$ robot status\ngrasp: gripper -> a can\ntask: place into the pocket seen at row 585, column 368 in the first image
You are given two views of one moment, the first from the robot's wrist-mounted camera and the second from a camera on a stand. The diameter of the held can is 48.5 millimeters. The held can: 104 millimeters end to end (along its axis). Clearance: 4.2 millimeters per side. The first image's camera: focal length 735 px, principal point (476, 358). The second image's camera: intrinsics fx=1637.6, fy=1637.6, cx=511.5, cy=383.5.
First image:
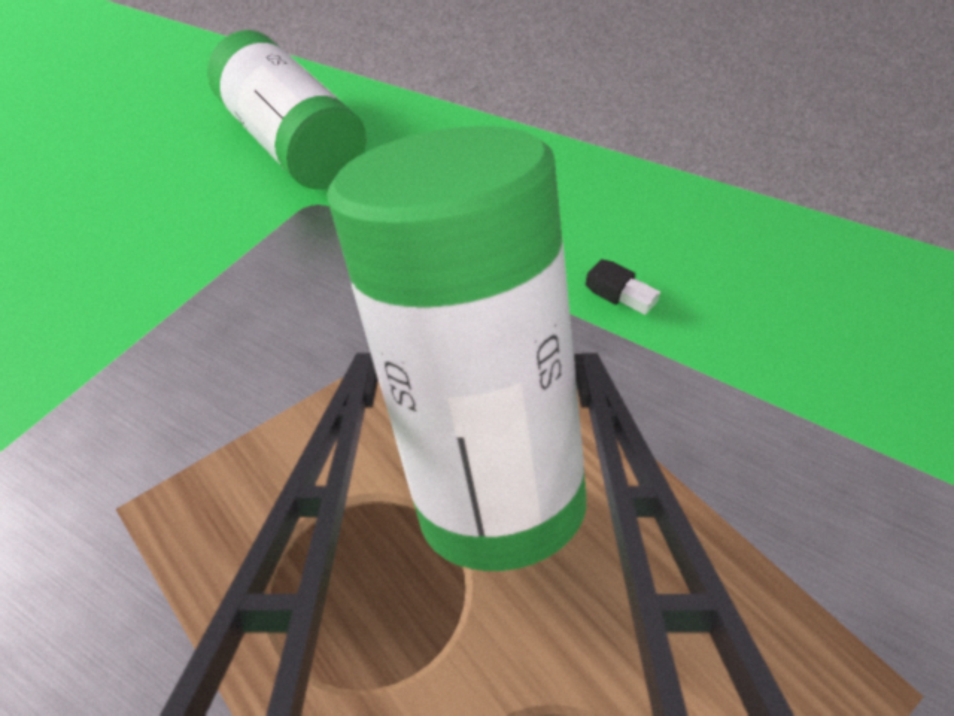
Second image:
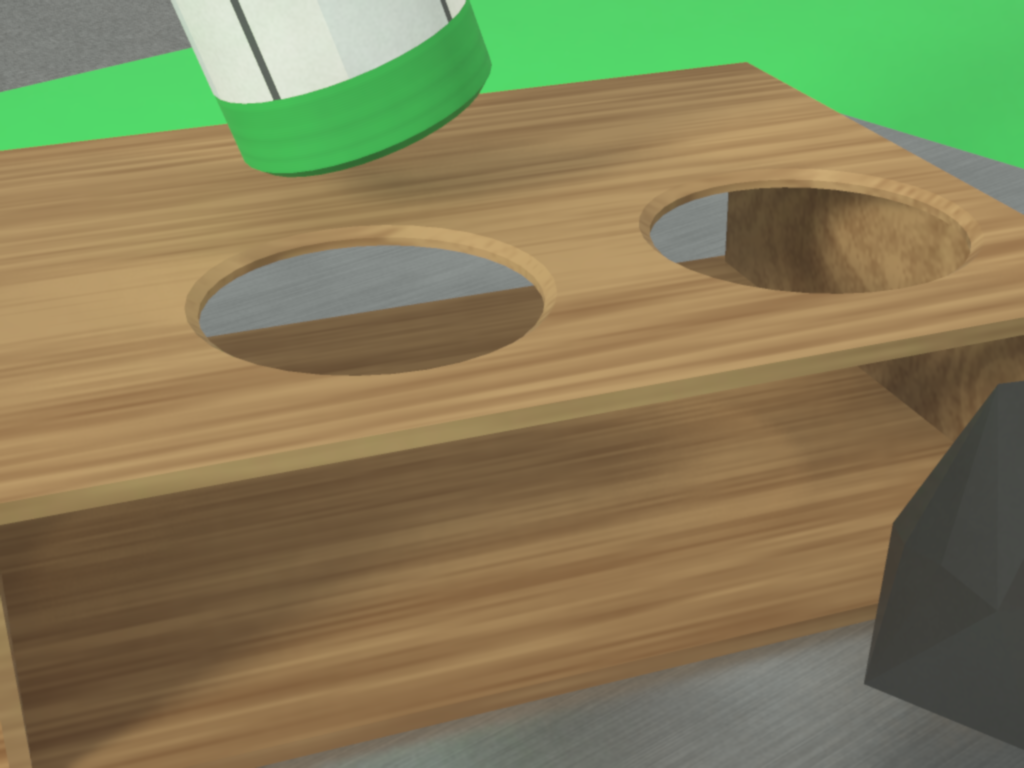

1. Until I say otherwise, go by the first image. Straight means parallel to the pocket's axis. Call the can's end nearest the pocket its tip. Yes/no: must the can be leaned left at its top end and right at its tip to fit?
no

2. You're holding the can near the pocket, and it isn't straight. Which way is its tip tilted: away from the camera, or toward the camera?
toward

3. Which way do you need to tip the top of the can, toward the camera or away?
toward

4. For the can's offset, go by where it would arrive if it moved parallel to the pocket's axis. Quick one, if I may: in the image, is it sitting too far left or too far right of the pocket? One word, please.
right

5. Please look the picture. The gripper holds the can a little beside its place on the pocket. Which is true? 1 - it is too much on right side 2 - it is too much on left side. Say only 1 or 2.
1

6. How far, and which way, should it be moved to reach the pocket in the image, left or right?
40.2 mm left

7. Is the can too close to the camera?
No.

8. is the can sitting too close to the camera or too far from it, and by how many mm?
too far from the camera, 13.2 mm
